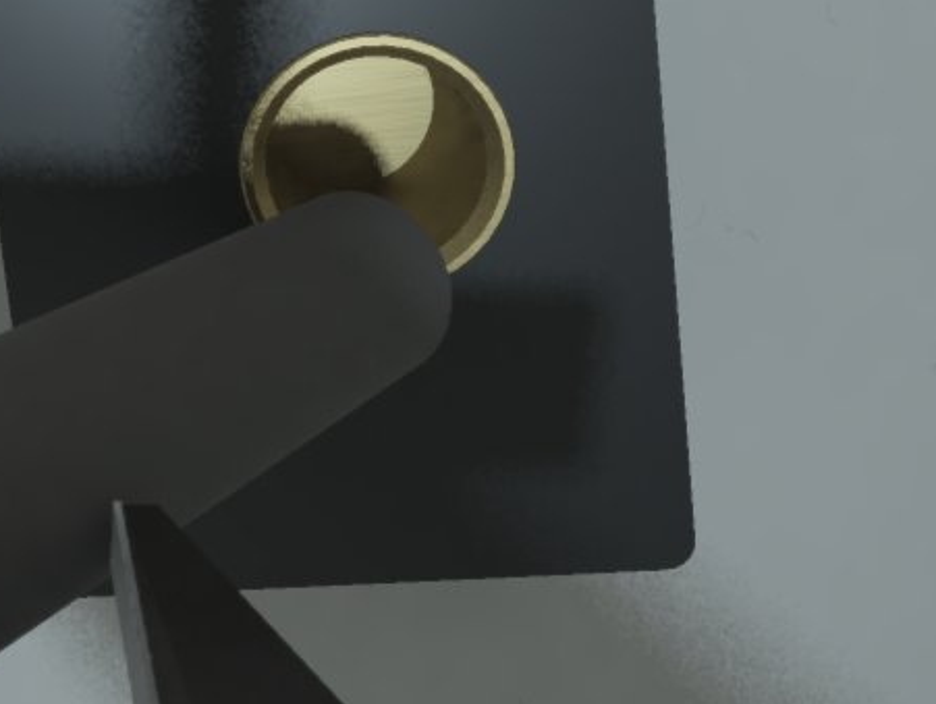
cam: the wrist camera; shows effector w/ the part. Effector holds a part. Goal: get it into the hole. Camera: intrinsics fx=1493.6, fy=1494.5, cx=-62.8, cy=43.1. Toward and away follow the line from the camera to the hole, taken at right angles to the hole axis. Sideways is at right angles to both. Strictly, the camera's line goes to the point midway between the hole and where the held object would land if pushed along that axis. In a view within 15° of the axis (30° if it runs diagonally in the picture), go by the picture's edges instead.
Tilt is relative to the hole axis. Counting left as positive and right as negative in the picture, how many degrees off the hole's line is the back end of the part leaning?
28°
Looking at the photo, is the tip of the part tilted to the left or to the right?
To the right.
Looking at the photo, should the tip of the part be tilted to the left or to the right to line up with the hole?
To the left.
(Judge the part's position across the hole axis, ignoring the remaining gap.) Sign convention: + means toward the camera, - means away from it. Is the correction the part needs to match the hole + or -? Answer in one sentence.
The correction is +.
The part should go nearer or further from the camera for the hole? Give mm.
Nearer, 11 mm.
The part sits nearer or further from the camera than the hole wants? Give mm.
Further, 11 mm.
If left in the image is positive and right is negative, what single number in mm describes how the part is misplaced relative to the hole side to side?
+7 mm
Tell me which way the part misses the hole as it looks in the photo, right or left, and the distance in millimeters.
Left, 7 millimeters
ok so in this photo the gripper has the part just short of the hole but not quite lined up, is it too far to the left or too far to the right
too far to the left
